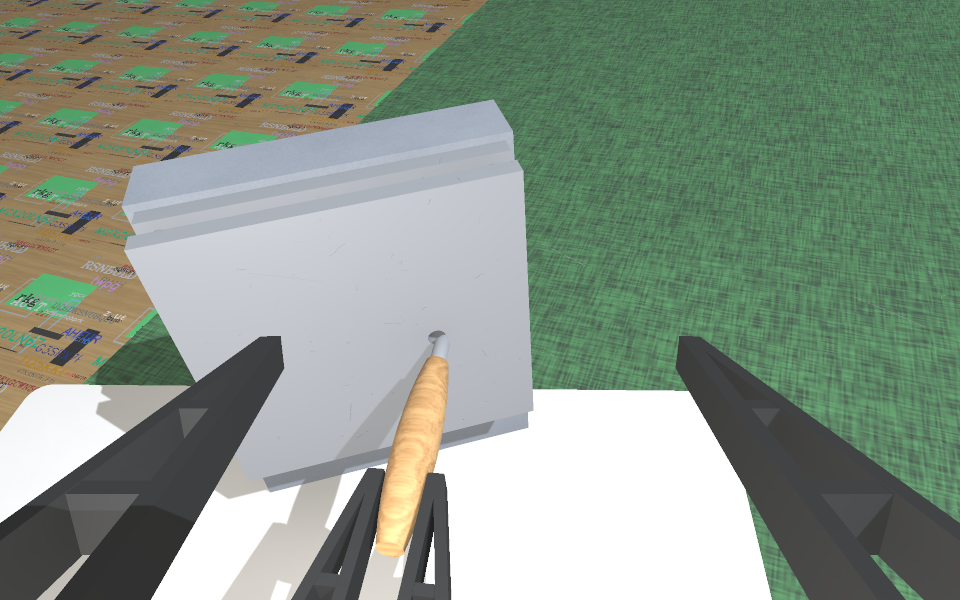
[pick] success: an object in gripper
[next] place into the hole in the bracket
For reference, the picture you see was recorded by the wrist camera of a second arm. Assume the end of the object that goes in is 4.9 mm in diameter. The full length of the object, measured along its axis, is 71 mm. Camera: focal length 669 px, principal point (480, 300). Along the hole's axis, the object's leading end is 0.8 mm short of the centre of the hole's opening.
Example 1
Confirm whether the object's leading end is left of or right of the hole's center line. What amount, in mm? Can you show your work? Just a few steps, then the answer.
Tip at (443, 337), hole at (436, 337)
Gap along the axis ≈ 0.8 mm
Pushed straight in, it lands at (443, 335)
Its miss has a component of 6.8 px right
Scale that way ≈ 3.22 px/mm
Offset = 6.8 / 3.22 = 2.1 mm
So: Right, 2.1 mm
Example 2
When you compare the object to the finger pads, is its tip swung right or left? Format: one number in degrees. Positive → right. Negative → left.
0
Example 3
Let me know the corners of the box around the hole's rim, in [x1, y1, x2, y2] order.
[427, 330, 445, 343]
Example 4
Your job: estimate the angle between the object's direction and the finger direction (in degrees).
0 degrees
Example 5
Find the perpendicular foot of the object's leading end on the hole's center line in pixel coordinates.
(437, 339)
